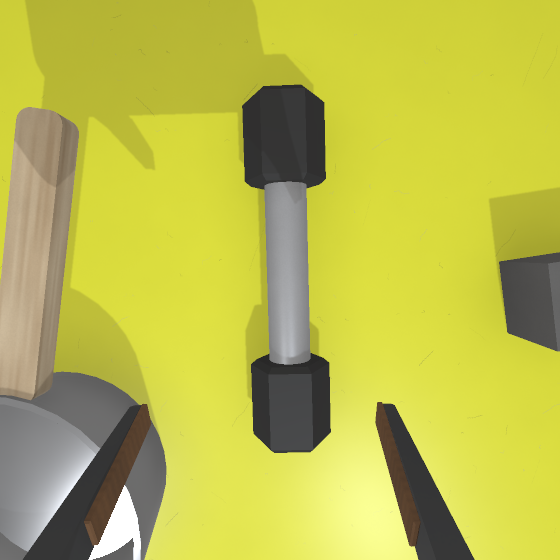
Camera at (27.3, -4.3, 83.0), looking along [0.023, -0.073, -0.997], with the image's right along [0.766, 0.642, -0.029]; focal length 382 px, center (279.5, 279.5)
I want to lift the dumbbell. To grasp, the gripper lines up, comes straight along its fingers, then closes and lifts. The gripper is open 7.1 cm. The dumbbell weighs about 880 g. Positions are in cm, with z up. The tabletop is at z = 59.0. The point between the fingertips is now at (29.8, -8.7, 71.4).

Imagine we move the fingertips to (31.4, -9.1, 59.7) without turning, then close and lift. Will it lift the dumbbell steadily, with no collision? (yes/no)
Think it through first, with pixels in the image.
Open fingertips: (234, 356) and (348, 355)
Their height above the table: 0.7 cm
Way in: clear.
The fingers overlap it by 3.6 cm from their tips.
Width at the pads: 4.5 cm
Once gripped, the pads press on it head-on.
Weight: about 880 g
Center of mass: (287, 273)
That's more twist than the pads can resist.
Answer: no

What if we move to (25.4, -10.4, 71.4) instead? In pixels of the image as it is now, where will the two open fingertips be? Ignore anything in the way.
(8, 365) and (231, 363)

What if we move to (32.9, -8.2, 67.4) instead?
(249, 412) and (418, 411)
